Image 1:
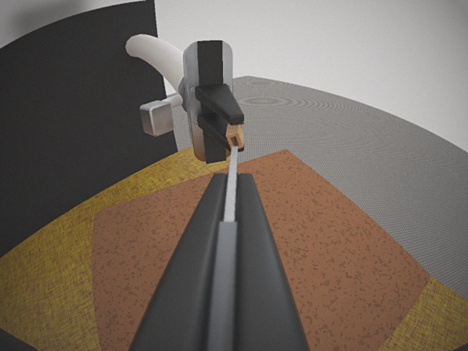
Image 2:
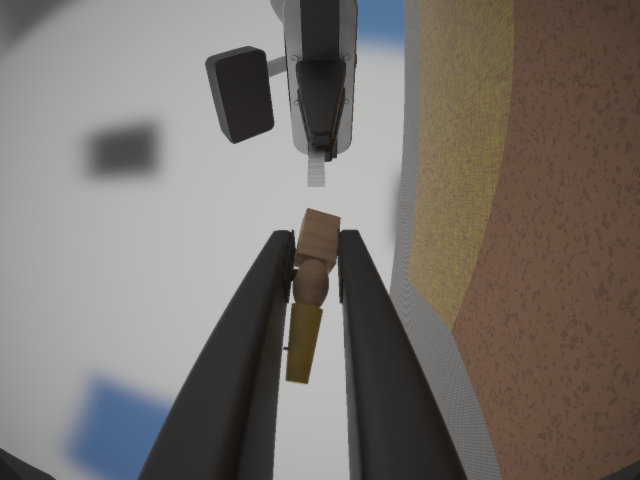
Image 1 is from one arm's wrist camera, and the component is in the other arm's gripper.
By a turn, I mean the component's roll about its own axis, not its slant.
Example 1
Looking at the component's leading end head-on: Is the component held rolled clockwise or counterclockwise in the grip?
counterclockwise
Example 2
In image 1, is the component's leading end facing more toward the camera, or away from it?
toward
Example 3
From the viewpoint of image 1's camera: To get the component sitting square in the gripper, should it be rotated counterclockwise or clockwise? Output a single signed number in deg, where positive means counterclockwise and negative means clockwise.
-18
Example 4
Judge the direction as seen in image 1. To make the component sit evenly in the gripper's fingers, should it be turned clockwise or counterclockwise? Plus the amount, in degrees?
clockwise, 18°
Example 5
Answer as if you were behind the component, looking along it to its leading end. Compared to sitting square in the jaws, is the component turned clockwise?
yes
